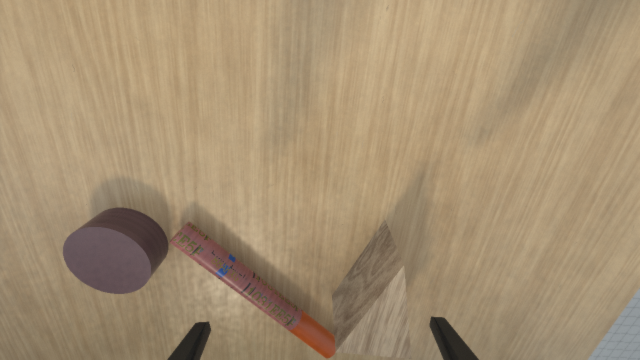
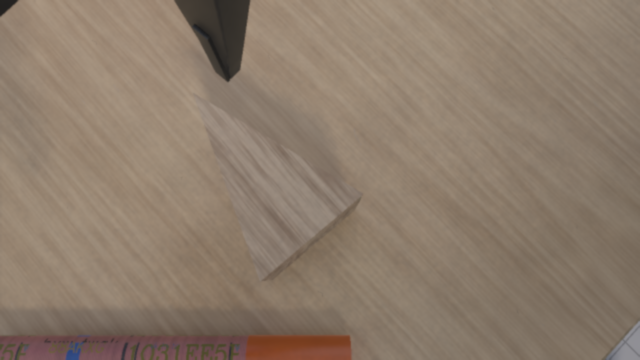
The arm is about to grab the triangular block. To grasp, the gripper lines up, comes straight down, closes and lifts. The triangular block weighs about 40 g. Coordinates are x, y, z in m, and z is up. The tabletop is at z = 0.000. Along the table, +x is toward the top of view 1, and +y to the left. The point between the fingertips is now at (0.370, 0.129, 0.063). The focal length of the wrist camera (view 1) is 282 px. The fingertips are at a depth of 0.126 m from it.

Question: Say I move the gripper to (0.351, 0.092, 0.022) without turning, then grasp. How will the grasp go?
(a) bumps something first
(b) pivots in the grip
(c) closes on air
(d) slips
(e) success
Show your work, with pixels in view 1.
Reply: Open fingertips: (299, 286) and (459, 283)
Their height above the table: 0.022 m
Way in: clear.
The fingers overlap it by 0.021 m from their tips.
Width at the pads: 0.025 m
Once gripped, the pads press on it about 20° from head-on.
Weight: about 40 g
Center of mass: (375, 298), 0.012 m horizontally from the middle of where it's gripped
The pads can hold that.
Answer: e
